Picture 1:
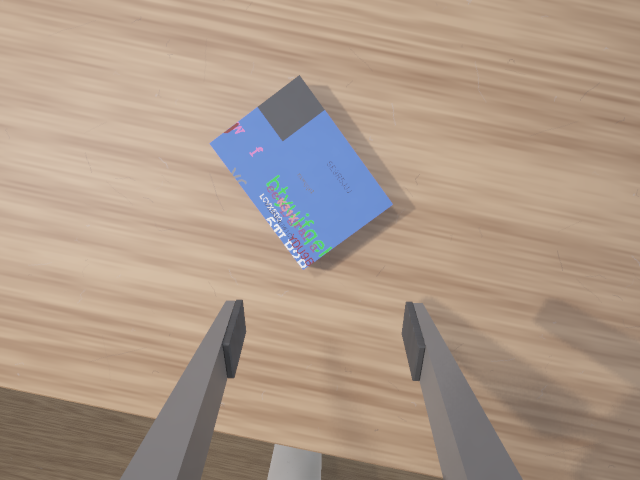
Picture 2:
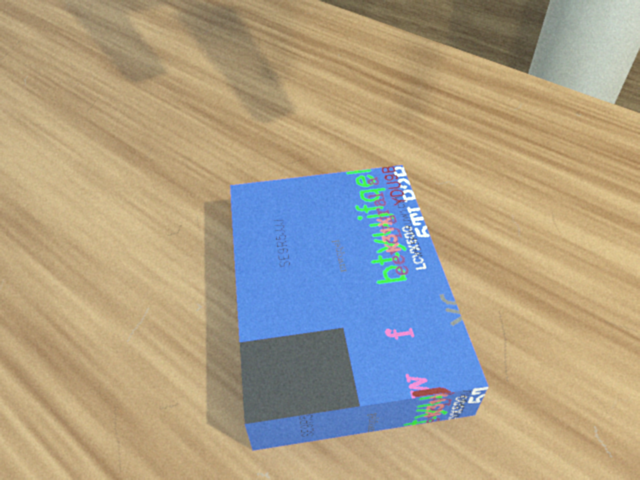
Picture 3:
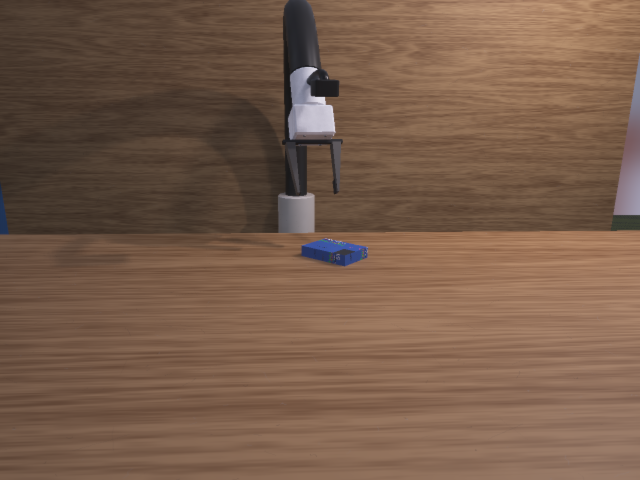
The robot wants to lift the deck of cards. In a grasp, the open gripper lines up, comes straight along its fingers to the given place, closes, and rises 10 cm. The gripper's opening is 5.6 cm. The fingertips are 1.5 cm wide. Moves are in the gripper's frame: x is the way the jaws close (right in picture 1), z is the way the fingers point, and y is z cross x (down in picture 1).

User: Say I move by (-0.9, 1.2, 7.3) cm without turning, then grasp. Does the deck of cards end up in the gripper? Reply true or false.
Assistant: false
